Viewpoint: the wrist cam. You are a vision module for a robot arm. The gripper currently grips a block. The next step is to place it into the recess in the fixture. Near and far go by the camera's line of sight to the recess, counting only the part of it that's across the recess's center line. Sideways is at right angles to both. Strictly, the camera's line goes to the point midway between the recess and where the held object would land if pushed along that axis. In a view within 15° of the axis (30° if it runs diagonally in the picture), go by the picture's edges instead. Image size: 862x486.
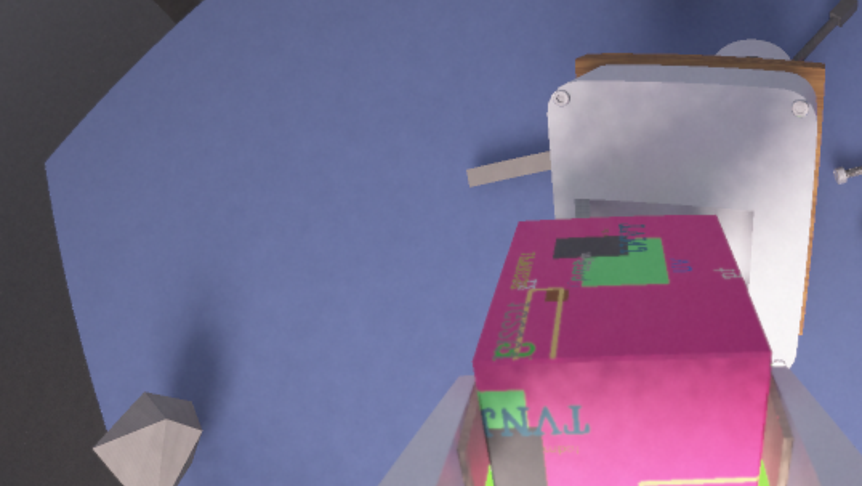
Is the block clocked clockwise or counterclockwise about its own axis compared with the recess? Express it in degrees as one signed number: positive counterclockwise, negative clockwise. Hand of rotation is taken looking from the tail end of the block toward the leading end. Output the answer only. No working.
0
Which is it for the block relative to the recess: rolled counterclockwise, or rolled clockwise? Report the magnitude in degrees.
0 deg
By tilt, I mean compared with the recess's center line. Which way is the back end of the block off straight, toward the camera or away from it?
Toward the camera, by 8°.
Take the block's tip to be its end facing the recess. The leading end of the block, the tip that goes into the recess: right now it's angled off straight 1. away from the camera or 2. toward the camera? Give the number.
1
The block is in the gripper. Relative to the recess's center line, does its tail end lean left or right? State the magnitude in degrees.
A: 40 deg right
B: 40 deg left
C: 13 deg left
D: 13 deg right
D
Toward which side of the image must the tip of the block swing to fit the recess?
Right
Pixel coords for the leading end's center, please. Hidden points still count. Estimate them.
[619, 271]
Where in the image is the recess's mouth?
[662, 255]
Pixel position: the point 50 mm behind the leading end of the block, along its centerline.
[622, 351]
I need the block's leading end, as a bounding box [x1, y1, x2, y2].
[521, 216, 713, 325]
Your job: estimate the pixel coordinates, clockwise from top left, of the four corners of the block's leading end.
[521, 222], [713, 216], [710, 319], [532, 325]
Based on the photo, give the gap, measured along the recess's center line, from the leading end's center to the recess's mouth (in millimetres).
24.5 mm
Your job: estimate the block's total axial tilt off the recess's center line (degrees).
16 deg
